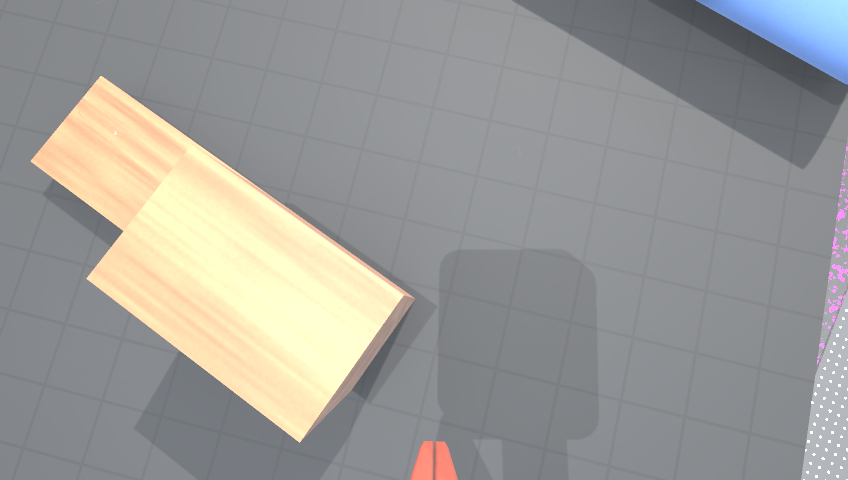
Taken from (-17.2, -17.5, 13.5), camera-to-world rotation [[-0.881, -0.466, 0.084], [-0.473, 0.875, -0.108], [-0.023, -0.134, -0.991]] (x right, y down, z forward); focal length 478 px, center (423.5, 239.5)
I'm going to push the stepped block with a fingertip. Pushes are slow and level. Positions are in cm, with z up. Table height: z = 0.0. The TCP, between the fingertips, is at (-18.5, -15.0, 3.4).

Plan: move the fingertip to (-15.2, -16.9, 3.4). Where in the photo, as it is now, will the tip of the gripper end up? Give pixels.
(338, 282)

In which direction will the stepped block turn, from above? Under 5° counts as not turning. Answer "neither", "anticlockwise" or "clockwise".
anticlockwise
